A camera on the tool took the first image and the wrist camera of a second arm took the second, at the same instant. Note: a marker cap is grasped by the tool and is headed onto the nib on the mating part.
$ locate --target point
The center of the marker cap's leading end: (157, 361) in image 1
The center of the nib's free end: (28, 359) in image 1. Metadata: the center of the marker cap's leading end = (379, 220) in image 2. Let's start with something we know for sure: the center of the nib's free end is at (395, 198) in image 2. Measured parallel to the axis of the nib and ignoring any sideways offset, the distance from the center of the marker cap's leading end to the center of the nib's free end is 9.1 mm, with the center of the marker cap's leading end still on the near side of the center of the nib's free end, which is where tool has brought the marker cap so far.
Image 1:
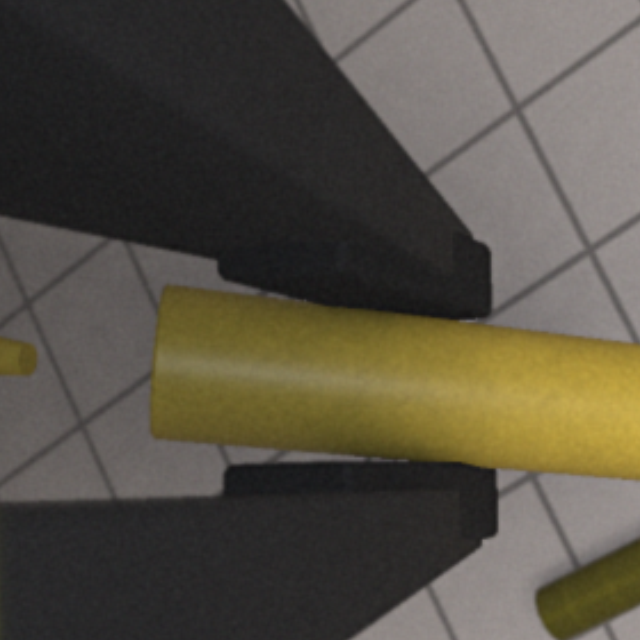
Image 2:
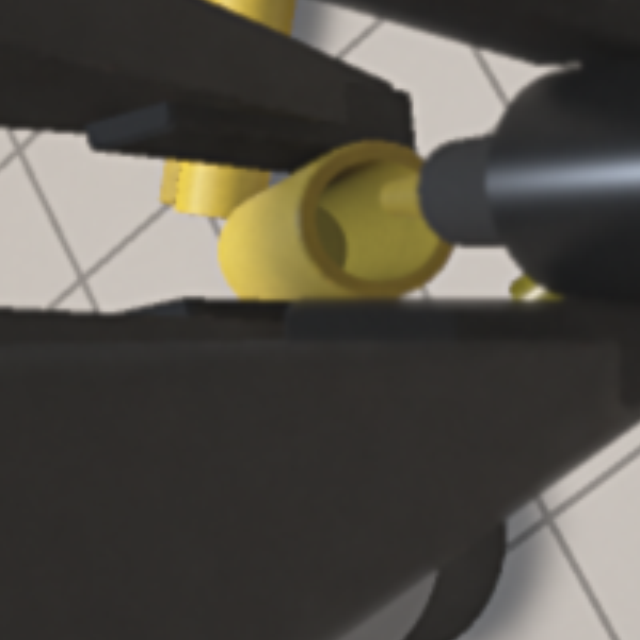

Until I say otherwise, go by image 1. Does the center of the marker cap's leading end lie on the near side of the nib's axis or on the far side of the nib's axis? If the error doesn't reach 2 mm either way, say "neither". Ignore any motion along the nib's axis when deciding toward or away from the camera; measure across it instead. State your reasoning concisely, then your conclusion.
Image 1: leading end at (157, 361), nib at (28, 359)
Image 2: leading end at (379, 220), nib at (395, 198)
Let g be the gap along the axis, d the offset away from image 1's camera, and s the offset downward in image 1
s ≈ -1.2 mm
In image 1 it looks 10.1 mm out along the axis: 0.87 g + 0.5 d = 10.1
In image 2 it looks 1.5 mm out along the axis: 0.56 g - 0.82 d - 0.11 s = 1.5
Solving: g = 9.0 mm, d = 4.5 mm
Answer: Far side
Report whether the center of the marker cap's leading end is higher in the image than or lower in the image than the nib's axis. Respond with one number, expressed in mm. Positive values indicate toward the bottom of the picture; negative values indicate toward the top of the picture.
-1.2
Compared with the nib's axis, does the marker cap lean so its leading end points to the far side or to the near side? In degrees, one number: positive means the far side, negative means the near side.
-21
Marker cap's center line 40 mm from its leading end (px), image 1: (589, 407)
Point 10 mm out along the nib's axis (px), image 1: (142, 374)
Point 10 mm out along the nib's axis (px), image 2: (327, 203)
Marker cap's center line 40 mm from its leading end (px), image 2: (299, 247)
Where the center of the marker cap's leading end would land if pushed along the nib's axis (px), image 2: (442, 216)
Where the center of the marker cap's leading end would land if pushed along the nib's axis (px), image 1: (58, 349)
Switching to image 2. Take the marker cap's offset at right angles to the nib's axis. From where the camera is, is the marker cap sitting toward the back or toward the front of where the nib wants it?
back
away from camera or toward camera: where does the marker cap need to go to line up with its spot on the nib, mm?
toward camera, 4.3 mm
